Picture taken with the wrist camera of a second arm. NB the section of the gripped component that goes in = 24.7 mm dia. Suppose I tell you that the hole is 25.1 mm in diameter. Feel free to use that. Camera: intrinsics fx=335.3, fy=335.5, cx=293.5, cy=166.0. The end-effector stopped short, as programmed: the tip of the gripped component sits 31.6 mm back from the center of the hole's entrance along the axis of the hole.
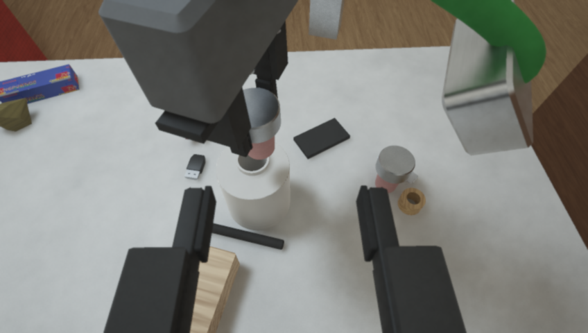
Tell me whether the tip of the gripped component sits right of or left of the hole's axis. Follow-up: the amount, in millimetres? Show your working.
Bottom at (260, 146), hole at (252, 158)
Gap along the axis ≈ 31.6 mm
Pushed straight in, it lands at (263, 168)
Its miss has a component of 9.0 px right
Scale that way ≈ 1.18 px/mm
Offset = 9.0 / 1.18 = 7.6 mm
So: 7.6 mm right

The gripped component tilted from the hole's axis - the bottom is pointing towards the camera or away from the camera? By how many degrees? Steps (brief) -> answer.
If it were straight, the gripped component would be seen about 36° from end-on
It's seen about 34° from end-on
Its upper end leans 36 - 34 = 2° towards the camera, so its bottom points away from the camera
So: 2° away

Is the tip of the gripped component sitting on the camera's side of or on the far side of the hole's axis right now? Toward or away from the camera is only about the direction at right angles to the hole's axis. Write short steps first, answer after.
Bottom at (260, 146), hole at (252, 158)
Gap along the axis ≈ 31.6 mm
Pushed straight in, it lands at (263, 168)
Its miss has a component of 11.5 px towards the camera
Scale that way ≈ 0.99 px/mm
Offset = 11.5 / 0.99 = 11.6 mm
So: camera's side

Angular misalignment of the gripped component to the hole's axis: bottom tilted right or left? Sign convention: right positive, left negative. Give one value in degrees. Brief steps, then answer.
Bottom at (260, 146)
30 mm back along its center line: (256, 122)
If it were straight, that would be at (256, 121)
The difference has a component of 1.1 px left
At about 1.47 px/mm, that's 1.1 / 1.47 = 0.7 mm
Its upper end leans asin(0.7 / 30) = 1° that way, so its bottom points right
So: +1
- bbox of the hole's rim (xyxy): [237, 146, 267, 171]
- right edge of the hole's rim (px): (266, 156)
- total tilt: 3°
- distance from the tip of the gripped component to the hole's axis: 13.9 mm
